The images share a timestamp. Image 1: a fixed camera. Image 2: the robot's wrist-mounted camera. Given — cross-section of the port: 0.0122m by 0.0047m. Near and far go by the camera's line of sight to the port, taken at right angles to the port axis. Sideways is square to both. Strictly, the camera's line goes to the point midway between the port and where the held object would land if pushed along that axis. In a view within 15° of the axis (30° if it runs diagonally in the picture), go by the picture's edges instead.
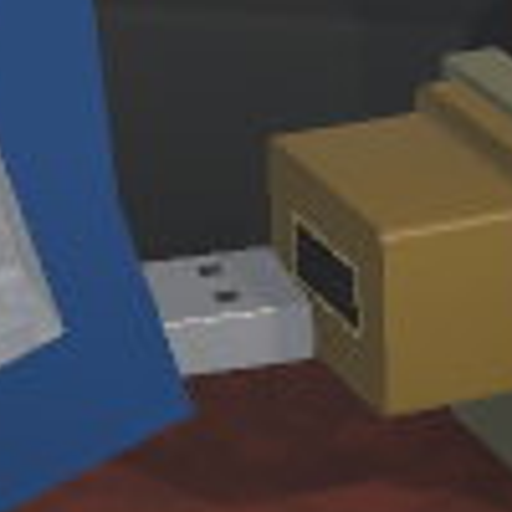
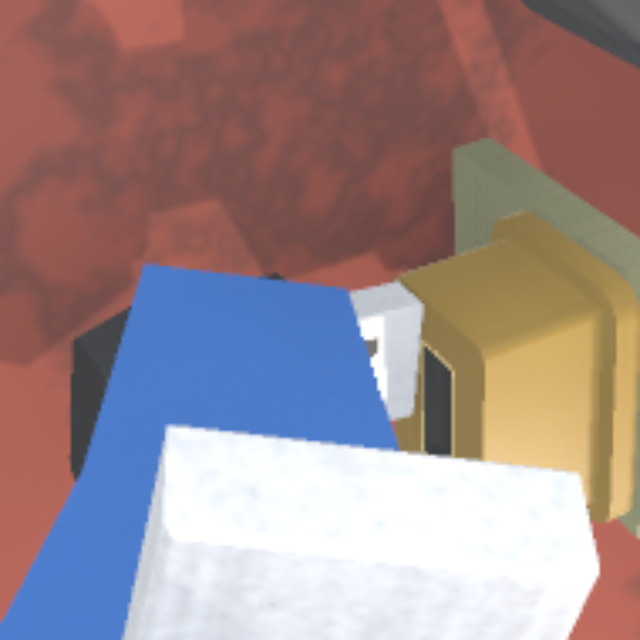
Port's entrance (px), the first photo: (325, 273)
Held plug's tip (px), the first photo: (293, 301)
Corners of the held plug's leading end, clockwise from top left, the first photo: (272, 245), (313, 303), (315, 359), (274, 299)
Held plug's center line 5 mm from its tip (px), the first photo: (229, 309)
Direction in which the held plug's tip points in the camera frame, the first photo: [0.97, -0.11, 0.21]
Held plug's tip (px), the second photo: (406, 347)
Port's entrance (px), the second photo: (437, 411)
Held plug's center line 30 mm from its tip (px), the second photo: (114, 420)
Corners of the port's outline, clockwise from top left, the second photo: (422, 343), (451, 370), (452, 479), (424, 450)
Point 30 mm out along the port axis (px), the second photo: (145, 525)
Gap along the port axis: 0.0008 m
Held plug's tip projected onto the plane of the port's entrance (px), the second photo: (413, 345)
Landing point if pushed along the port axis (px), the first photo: (302, 299)

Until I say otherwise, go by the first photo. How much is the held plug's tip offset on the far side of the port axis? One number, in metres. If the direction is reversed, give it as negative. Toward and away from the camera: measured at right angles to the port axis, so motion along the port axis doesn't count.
+0.0061

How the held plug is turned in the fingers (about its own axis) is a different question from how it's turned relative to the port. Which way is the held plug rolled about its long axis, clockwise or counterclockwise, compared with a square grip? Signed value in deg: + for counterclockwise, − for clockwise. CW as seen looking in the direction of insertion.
+18

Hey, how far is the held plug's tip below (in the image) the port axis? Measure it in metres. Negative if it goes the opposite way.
+0.0016

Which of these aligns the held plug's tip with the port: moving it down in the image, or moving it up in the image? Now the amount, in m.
Up, 0.0016 m

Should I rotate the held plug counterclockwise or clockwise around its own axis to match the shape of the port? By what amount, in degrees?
0 deg

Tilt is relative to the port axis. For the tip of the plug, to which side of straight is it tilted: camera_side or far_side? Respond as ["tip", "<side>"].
["tip", "camera_side"]

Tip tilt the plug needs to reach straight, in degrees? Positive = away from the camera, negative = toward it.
+6°

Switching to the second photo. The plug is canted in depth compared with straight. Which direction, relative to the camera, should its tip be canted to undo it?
Toward the camera

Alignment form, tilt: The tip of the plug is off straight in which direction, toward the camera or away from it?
The tip is off straight by 4° away from the camera.
